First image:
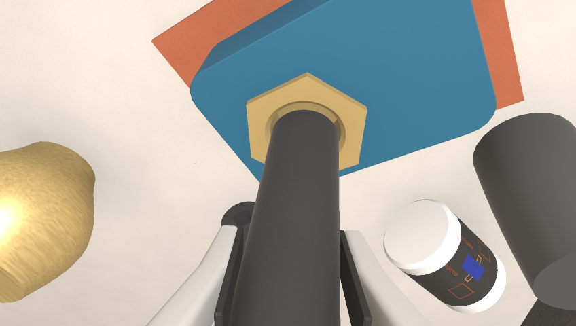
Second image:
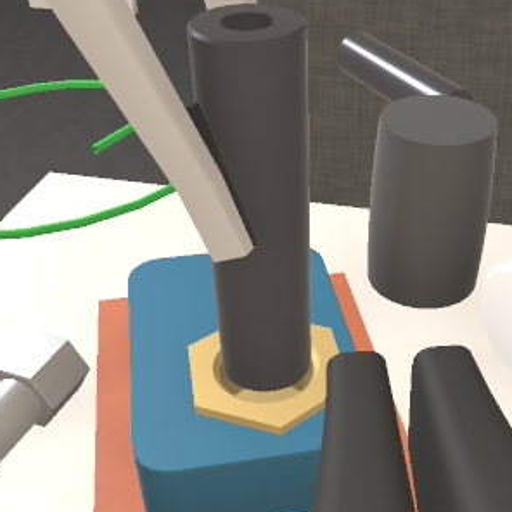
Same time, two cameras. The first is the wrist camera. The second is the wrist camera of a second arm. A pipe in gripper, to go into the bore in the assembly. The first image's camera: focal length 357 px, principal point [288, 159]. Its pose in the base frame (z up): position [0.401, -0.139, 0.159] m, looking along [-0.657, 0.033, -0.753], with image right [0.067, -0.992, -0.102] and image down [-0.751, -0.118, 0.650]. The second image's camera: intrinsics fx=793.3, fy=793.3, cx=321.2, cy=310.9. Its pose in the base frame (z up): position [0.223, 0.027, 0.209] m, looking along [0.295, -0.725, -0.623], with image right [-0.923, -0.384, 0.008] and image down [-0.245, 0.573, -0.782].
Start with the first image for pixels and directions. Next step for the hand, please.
It's lined up and straight, so slide it straight in.
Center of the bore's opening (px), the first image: [304, 135]
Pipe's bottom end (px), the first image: [304, 138]
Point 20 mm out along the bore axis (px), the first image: [301, 167]
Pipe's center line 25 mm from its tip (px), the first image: [300, 179]
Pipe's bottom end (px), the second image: [266, 360]
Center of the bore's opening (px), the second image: [266, 364]
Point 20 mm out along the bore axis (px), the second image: [264, 315]
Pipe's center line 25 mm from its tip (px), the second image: [263, 298]
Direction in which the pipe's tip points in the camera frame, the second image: [0.00, 0.78, 0.62]
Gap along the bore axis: 1.7 mm
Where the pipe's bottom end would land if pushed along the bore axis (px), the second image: [267, 364]
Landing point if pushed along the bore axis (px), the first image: [305, 136]
